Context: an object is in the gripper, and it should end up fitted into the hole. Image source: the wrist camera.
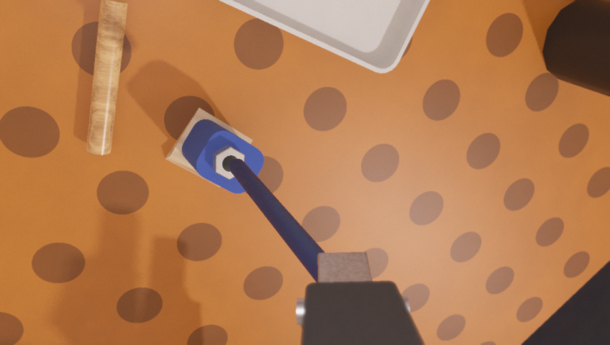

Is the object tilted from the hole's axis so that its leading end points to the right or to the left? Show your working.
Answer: Leading end at [237, 166]
50 mm back along its center line: [272, 209]
If it were straight, that would be at [276, 198]
The difference has a component of 3.8 px to the left
At about 2.56 px/mm, that's 3.8 / 2.56 = 1.5 mm
Its rear end leans asin(1.5 / 50) = 2° that way, so its leading end points to the right
=> right
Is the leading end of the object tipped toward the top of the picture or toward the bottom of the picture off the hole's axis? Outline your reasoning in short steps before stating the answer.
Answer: Leading end at [237, 166]
50 mm back along its center line: [272, 209]
If it were straight, that would be at [276, 198]
The difference has a component of 10.1 px toward the bottom of the picture
At about 2.56 px/mm, that's 10.1 / 2.56 = 3.9 mm
Its rear end leans asin(3.9 / 50) = 4° that way, so its leading end points toward the top of the picture
=> up
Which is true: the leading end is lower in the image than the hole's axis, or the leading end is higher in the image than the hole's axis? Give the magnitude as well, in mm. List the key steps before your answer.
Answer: Leading end at [237, 166], hole at [230, 163]
Gap along the axis ≈ 15.8 mm
Pushed straight in, it lands at [227, 158]
Its miss has a component of 5.1 px toward the top of the picture
Scale that way ≈ 1.99 px/mm
Offset = 5.1 / 1.99 = 2.6 mm
=> 2.6 mm higher
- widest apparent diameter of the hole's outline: 17 px
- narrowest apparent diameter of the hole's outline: 16 px
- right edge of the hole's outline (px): [238, 162]
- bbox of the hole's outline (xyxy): [222, 155, 238, 171]
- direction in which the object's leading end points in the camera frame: [-0.38, -0.32, 0.87]
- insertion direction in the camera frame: [-0.41, -0.24, 0.88]
